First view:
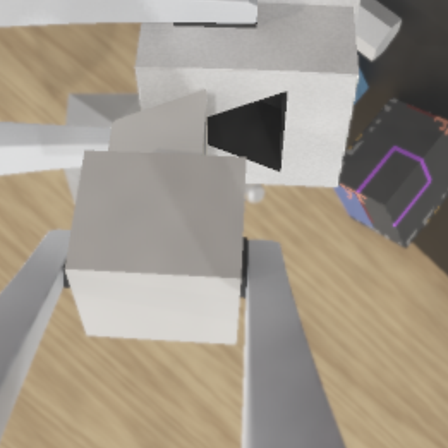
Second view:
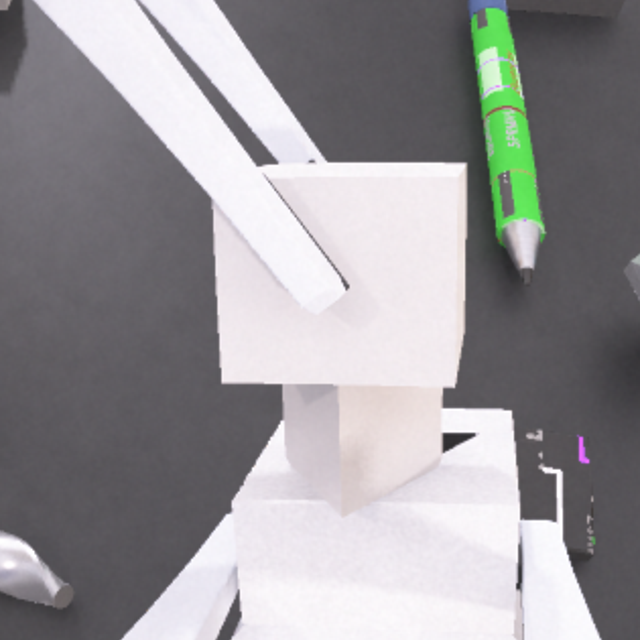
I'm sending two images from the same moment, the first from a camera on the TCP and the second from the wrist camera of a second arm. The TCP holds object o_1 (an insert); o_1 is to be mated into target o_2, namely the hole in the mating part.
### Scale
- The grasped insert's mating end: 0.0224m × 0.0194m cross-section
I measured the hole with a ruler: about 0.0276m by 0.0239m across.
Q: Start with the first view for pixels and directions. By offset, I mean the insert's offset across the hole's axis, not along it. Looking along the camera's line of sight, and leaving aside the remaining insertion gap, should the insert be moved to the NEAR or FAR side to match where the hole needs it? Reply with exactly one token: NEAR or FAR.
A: FAR

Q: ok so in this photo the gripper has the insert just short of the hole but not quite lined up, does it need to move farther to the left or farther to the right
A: farther to the right
